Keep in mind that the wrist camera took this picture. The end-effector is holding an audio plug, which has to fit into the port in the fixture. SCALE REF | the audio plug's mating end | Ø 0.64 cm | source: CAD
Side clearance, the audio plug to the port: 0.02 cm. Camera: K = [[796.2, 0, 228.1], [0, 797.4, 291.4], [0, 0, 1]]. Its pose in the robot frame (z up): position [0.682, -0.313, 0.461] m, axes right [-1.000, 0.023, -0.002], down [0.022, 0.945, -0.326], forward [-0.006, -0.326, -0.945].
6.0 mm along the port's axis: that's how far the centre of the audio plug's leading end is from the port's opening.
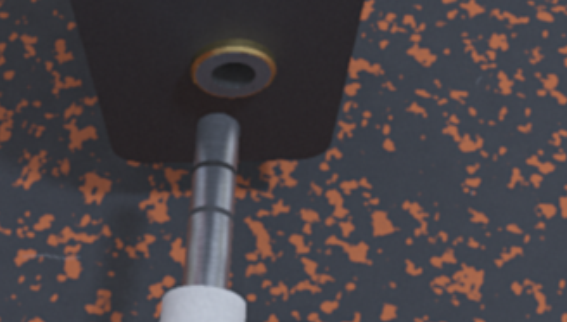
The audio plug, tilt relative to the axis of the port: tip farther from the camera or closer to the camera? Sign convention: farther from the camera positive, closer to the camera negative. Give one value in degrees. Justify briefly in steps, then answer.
If it were straight, the audio plug would be seen about 59° from end-on
It's seen about 53° from end-on
Its back end leans 59 - 53 = 6° closer to the camera, so its tip points farther from the camera
So: 6
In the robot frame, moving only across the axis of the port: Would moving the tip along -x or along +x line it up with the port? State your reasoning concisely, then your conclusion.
Move right ≈ 2.4 mm, along [-1.00, 0.00, 0.01]
Move farther from the camera ≈ -3.1 mm, along [-0.01, 0.00, -1.00]
x: 2.4 × -1.0 + -3.1 × -0.01 = -2.4 mm
So: -x
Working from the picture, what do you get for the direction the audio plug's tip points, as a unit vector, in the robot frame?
[-0.08, -0.99, -0.11]
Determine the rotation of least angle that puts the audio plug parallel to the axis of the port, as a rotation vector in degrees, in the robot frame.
[-6, 0, 5]
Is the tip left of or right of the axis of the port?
left
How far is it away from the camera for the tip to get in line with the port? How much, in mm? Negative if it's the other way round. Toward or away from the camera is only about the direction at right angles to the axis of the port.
-3.1
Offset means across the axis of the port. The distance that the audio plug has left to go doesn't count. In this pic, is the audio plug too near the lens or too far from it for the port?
Too far
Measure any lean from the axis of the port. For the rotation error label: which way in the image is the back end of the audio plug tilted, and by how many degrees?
Left, 5°
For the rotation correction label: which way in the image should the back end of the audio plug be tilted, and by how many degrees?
Right, 5°
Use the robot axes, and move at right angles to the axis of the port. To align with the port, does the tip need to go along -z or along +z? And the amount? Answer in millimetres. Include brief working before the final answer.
Move right ≈ 2.4 mm, along [-1.00, 0.00, 0.01]
Move farther from the camera ≈ -3.1 mm, along [-0.01, 0.00, -1.00]
z: 2.4 × 0.01 + -3.1 × -1.0 = 3.1 mm
So: +z, 3.1 mm
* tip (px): (218, 122)
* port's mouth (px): (233, 75)
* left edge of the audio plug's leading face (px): (204, 121)
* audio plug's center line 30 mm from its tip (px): (204, 303)
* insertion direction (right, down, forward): [-0.02, -0.95, 0.33]
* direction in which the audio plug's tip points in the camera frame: [0.06, -0.90, 0.42]
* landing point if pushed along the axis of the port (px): (218, 87)
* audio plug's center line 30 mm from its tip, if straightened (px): (222, 312)
